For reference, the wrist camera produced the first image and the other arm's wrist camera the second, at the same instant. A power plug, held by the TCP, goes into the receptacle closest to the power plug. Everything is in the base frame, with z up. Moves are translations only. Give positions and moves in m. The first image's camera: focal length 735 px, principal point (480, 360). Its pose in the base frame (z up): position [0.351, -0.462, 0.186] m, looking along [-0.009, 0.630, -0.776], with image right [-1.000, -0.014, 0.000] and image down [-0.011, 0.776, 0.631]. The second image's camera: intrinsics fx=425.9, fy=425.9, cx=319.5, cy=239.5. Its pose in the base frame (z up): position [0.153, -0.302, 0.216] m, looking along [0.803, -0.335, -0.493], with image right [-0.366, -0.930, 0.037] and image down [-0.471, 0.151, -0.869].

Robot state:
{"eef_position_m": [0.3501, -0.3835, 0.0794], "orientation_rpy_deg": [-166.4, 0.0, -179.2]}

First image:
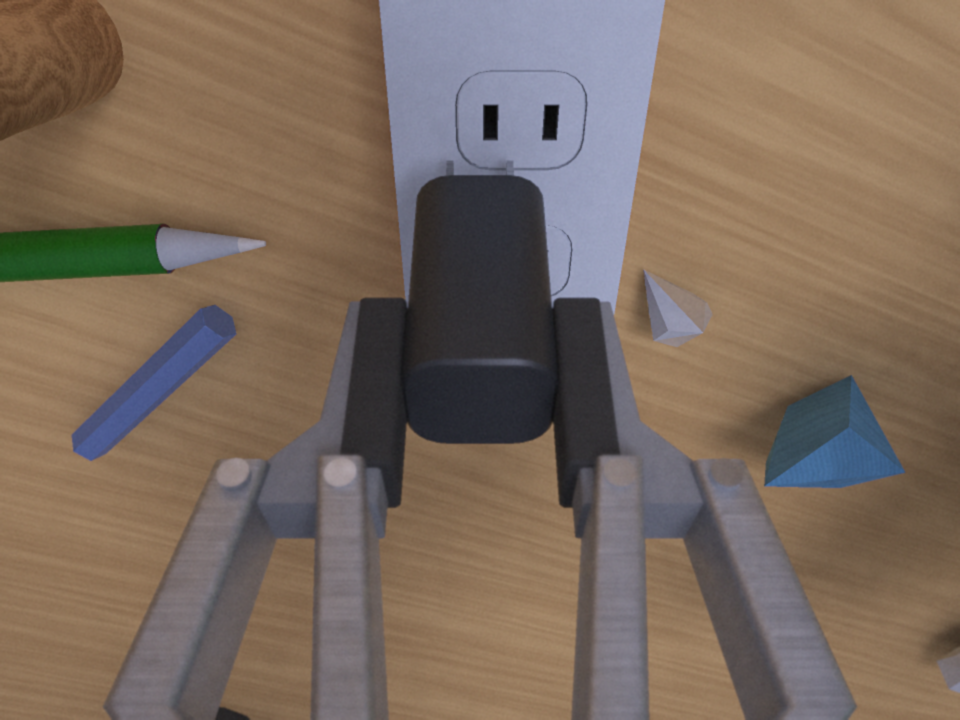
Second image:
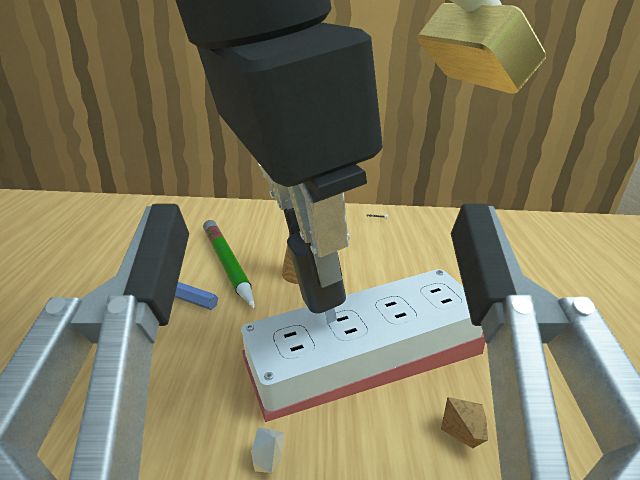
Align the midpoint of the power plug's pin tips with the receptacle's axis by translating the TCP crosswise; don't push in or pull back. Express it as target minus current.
[-0.0085, -0.0092, 0.0006]
